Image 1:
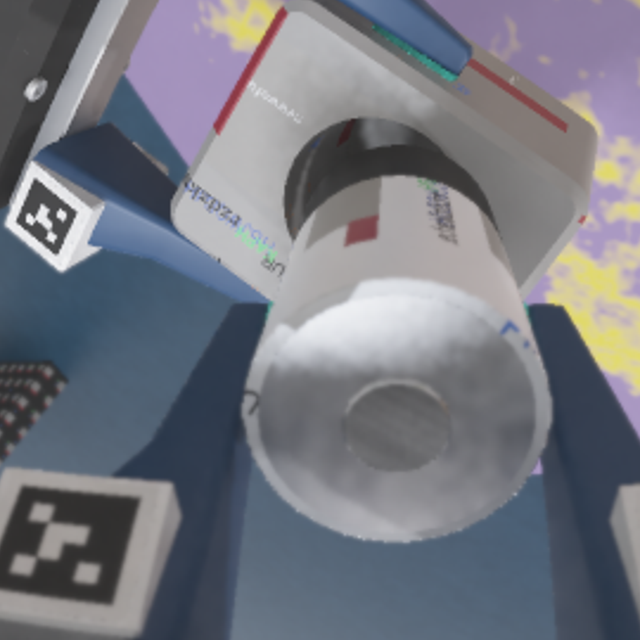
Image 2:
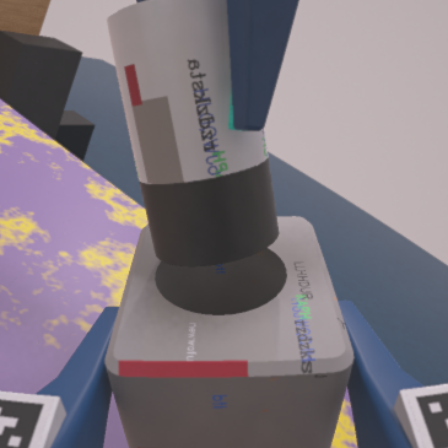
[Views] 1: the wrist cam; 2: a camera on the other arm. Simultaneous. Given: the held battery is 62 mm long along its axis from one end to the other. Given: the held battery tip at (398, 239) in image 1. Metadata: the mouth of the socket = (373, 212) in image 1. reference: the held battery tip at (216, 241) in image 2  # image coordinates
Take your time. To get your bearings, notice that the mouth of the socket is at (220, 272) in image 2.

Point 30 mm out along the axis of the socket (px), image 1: (317, 271)
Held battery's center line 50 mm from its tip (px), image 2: (181, 49)
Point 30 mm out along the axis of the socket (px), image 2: (216, 163)
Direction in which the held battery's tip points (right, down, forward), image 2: [0.18, 0.95, 0.27]
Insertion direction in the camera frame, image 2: [0.06, 0.88, 0.47]
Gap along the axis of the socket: 5.3 mm
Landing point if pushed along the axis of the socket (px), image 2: (217, 258)
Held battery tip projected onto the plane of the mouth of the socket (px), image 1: (405, 229)
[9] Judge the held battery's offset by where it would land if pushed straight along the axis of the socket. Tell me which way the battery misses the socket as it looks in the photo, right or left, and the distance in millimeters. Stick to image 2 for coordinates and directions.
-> Left, 0.7 millimeters
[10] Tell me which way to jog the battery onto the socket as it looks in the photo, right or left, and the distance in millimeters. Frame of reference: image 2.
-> Right, 0.7 millimeters
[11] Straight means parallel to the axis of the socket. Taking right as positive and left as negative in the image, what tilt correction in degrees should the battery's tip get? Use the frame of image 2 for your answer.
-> -8°
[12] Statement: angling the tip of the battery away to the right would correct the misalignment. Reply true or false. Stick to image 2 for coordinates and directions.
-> false
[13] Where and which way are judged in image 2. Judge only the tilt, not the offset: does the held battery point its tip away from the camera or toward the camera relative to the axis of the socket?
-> Toward
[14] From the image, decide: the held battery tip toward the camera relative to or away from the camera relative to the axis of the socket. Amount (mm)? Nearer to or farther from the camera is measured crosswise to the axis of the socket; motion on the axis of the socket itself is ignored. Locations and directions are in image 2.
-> Away, 6.4 mm
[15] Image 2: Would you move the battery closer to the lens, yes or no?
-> Yes
